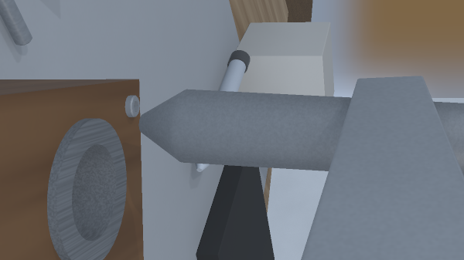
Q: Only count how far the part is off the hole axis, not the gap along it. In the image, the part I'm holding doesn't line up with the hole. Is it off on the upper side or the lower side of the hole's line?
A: upper
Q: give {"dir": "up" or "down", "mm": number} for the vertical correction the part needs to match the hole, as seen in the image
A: {"dir": "down", "mm": 12.9}
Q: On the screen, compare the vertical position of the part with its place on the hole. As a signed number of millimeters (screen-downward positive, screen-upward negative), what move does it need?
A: +12.9 mm
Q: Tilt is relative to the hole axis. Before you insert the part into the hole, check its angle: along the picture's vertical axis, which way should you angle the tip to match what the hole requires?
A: Down
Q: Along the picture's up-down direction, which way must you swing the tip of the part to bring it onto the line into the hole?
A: Downward
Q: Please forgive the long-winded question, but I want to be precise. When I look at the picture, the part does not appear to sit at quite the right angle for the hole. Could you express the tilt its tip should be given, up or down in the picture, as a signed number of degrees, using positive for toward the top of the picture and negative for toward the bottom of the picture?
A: -3.0°
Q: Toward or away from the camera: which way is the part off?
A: Away from the camera
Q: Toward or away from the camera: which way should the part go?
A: Toward the camera
